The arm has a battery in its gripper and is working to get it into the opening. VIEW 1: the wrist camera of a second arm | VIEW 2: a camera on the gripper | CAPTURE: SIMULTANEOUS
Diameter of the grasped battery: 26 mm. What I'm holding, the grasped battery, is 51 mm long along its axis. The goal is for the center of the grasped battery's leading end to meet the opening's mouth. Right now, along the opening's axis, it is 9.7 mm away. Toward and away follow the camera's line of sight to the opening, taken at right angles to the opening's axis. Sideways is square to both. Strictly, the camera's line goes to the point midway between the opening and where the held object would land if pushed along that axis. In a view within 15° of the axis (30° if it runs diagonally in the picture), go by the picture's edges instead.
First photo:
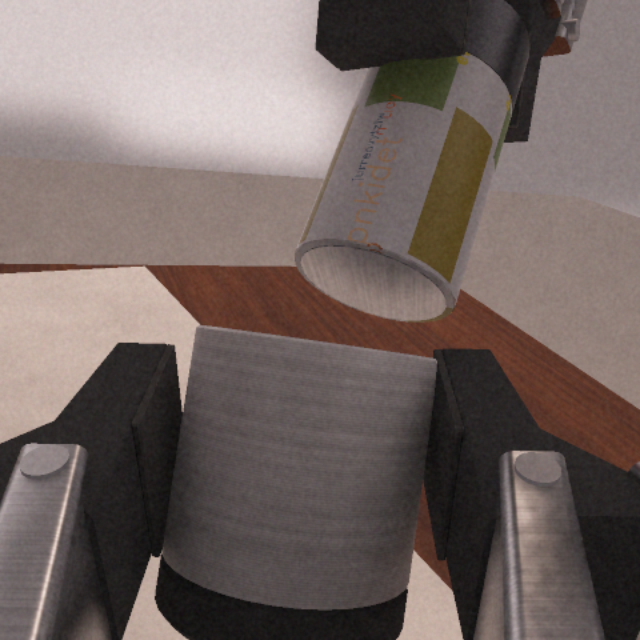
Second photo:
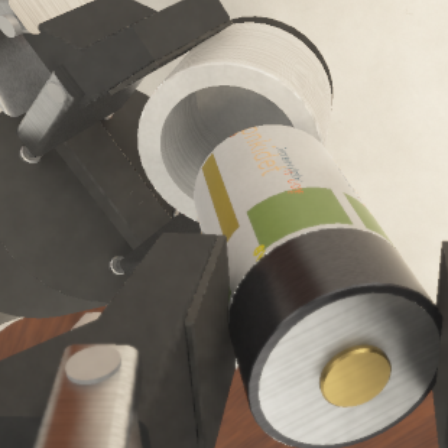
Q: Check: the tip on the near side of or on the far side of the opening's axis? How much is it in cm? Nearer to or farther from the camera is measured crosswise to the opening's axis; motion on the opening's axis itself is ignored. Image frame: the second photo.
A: 0.00 cm
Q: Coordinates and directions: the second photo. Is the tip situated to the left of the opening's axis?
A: no
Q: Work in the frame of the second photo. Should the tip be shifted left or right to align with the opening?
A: left
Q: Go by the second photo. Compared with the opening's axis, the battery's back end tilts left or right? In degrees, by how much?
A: right, 19°
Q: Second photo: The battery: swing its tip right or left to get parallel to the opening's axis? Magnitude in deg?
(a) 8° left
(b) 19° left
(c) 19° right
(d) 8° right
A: c
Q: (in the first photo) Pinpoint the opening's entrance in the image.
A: (318, 342)
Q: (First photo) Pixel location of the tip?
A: (372, 286)
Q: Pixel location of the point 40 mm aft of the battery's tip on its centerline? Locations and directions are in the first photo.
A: (441, 85)
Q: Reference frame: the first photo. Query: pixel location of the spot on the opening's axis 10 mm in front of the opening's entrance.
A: (328, 274)
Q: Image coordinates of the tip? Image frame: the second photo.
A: (268, 190)
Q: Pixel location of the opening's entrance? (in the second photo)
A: (231, 152)
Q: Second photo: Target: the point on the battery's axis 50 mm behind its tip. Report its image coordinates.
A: (354, 373)
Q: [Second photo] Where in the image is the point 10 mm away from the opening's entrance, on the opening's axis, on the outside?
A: (221, 174)
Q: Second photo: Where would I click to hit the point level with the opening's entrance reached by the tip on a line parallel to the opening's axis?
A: (274, 168)
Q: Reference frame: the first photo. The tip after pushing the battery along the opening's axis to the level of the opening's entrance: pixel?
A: (363, 348)
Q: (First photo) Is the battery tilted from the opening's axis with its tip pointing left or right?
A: left
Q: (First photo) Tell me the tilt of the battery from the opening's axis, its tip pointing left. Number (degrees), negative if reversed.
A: 11
